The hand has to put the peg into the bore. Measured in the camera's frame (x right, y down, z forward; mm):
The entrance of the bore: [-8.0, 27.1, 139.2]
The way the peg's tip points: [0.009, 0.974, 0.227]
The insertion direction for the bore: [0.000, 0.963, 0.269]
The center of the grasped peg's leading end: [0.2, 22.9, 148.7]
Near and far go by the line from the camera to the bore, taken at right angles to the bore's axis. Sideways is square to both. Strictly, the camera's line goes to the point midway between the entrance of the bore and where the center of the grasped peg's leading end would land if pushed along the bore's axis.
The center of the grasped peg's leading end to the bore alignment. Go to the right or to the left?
Left

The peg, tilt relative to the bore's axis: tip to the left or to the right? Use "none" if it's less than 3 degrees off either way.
none

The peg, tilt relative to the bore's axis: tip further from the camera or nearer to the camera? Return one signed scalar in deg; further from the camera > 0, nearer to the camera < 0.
-2

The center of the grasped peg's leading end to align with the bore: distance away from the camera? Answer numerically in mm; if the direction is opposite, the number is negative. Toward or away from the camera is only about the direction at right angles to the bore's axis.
-10.0
